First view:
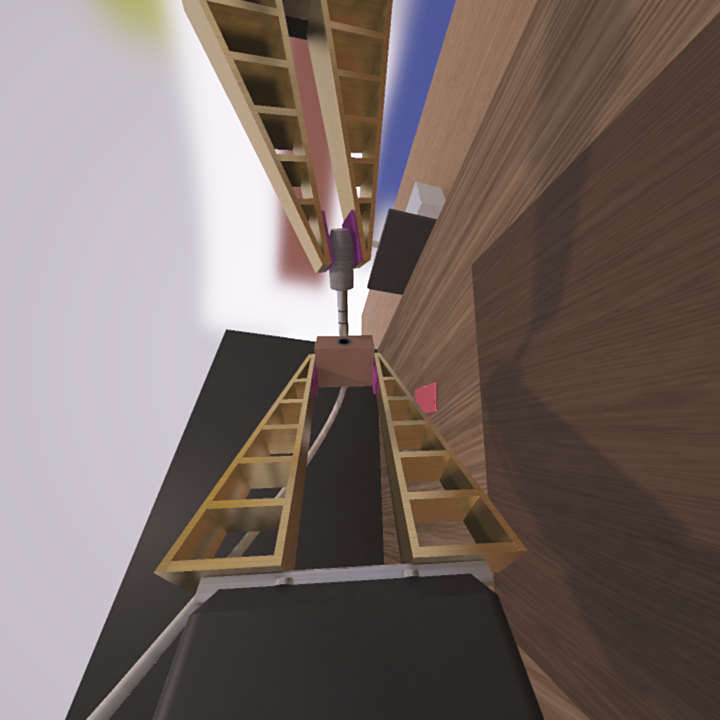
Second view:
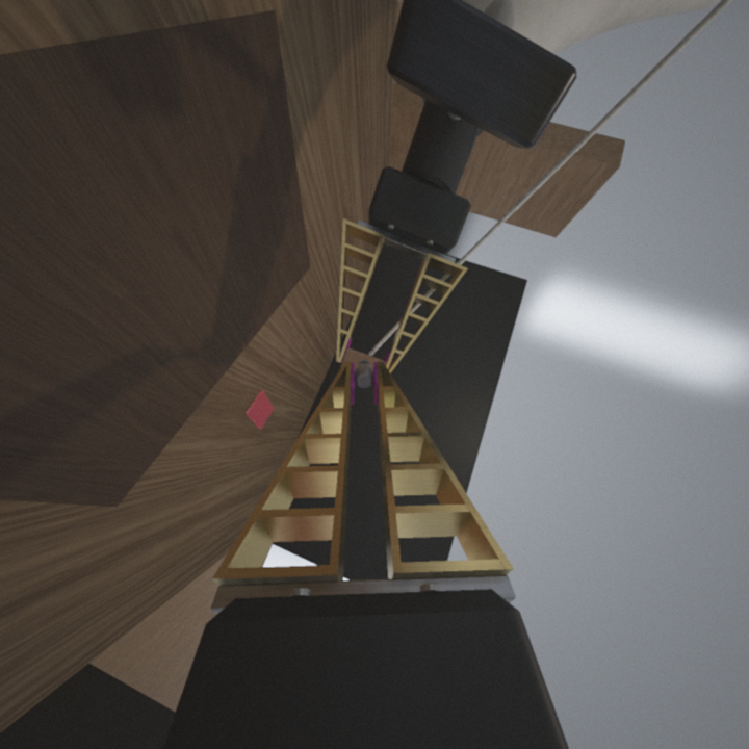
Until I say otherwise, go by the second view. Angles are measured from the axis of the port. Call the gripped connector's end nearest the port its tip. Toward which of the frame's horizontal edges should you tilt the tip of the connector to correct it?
Toward the bottom edge

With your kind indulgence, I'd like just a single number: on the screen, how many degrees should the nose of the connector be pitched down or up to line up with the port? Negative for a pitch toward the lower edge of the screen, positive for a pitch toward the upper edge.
-2°
